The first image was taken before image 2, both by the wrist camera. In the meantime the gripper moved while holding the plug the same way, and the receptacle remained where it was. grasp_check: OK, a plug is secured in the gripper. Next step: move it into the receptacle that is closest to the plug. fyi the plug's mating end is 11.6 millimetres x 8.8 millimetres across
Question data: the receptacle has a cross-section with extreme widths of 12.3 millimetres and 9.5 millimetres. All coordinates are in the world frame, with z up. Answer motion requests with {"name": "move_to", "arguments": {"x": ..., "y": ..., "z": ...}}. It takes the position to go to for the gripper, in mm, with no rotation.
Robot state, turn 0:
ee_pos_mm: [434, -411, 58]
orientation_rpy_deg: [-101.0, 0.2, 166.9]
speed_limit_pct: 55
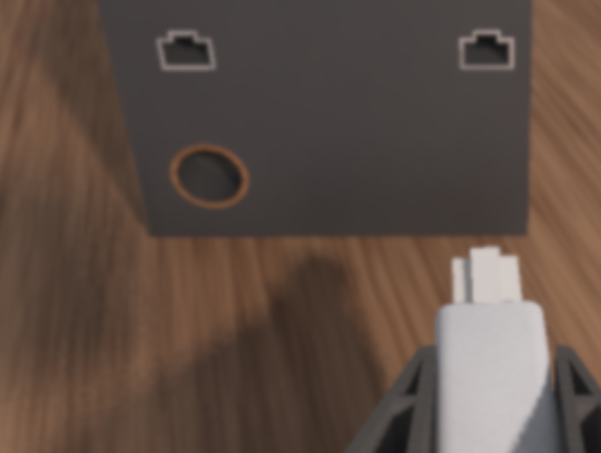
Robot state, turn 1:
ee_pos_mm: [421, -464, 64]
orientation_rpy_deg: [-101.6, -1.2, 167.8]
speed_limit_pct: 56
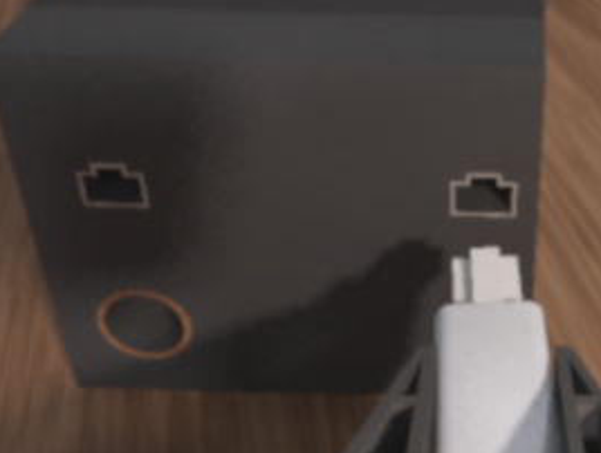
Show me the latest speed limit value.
56%
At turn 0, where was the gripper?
[434, -411, 58]
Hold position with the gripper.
{"name": "move_to", "arguments": {"x": 421, "y": -464, "z": 64}}
